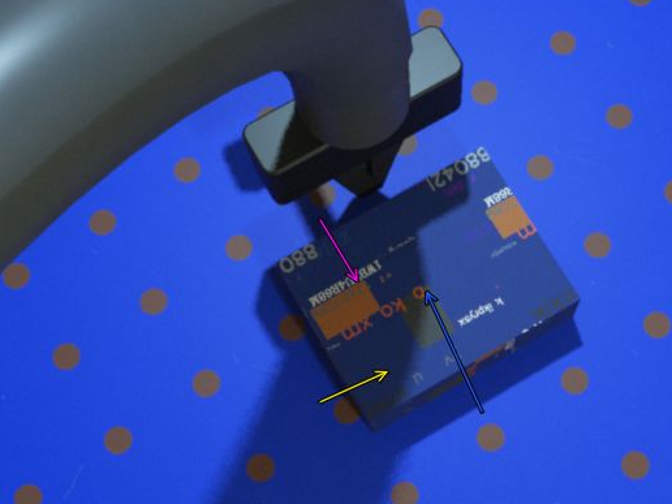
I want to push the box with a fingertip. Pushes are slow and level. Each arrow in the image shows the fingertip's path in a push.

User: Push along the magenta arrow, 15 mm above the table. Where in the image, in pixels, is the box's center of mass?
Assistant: (428, 290)

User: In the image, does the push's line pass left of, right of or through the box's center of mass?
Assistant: Left of it

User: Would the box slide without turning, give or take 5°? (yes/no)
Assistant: no
